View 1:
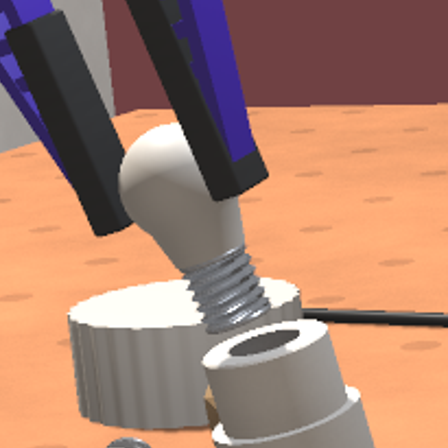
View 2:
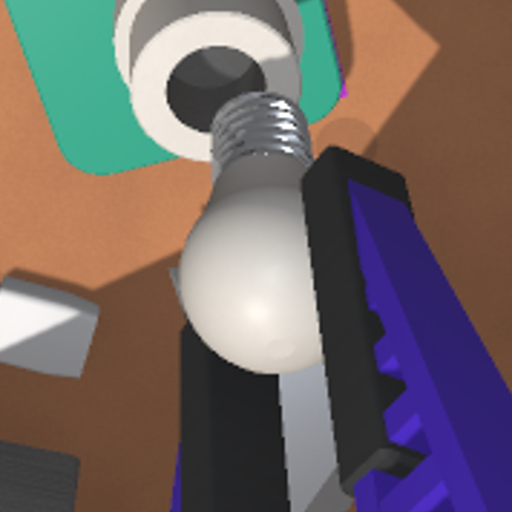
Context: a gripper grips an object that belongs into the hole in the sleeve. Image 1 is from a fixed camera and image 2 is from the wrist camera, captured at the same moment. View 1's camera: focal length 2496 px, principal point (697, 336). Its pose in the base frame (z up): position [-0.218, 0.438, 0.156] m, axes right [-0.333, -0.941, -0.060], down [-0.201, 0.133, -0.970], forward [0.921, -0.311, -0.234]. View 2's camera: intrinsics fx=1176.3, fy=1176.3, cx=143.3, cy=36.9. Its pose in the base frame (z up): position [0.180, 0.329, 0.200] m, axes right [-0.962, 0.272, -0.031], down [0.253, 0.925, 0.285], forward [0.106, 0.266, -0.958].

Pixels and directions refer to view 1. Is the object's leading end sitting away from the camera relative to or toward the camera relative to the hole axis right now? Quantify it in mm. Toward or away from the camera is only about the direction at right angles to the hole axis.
4 mm toward

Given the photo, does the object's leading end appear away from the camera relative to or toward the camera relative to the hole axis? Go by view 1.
Toward

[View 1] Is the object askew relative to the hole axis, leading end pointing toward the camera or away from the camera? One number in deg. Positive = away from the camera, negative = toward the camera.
-3.6

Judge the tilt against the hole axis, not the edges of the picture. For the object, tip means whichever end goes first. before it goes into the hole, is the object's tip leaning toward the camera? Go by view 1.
yes

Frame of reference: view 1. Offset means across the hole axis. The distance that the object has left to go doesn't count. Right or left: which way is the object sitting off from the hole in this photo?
left

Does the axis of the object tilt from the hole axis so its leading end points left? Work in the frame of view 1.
No

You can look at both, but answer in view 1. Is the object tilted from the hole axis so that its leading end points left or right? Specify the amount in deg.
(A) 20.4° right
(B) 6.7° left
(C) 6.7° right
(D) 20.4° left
C
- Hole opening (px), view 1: (264, 342)
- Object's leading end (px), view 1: (240, 320)
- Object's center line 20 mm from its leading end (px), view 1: (191, 209)
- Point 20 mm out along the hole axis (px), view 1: (230, 229)
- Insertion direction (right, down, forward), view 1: [0.23, 0.93, 0.29]
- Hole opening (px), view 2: (216, 90)
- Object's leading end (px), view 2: (259, 128)
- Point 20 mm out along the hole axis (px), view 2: (230, 180)
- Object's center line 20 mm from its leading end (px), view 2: (270, 245)
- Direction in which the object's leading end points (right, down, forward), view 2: [0.02, -0.56, 0.83]
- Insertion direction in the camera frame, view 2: [-0.02, -0.45, 0.89]
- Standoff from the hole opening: 6 mm
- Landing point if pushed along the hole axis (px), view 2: (254, 104)
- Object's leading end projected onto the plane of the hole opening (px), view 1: (250, 353)
